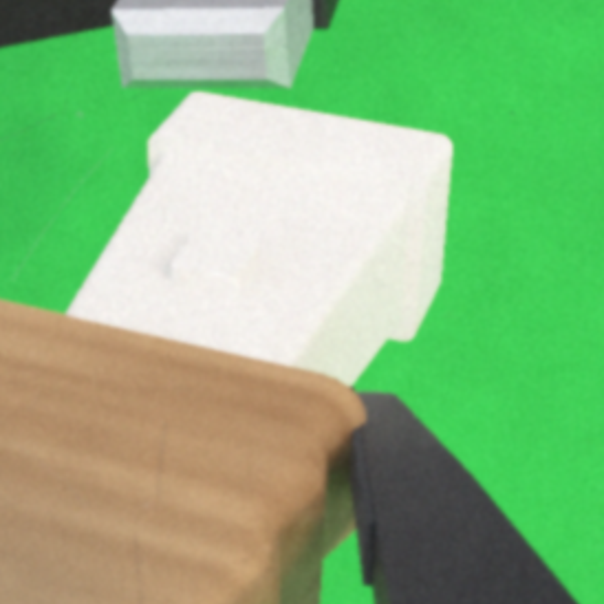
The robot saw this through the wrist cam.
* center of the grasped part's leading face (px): x=314, y=189
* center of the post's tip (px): x=197, y=56
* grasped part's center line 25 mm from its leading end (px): x=223, y=322
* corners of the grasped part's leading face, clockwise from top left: x=188, y=88, x=453, y=135, x=440, y=290, x=189, y=238
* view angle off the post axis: 27°
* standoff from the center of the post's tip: 14.3 mm
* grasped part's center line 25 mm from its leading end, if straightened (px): x=271, y=327
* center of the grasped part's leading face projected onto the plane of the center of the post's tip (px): x=334, y=126

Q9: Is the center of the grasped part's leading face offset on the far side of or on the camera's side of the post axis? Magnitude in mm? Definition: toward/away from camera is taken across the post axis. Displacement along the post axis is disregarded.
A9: 1.4 mm to the far side

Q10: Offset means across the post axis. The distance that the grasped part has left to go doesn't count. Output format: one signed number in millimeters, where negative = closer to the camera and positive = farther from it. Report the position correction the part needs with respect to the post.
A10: -1.4

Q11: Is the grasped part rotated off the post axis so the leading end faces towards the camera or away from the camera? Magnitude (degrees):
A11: 4° towards

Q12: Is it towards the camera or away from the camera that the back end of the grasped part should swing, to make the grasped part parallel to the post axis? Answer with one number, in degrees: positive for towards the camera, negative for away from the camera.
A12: 4

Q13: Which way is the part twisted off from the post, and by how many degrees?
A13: Clockwise, 6°

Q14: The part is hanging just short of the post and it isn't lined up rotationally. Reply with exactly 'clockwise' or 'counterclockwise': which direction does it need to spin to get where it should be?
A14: counterclockwise
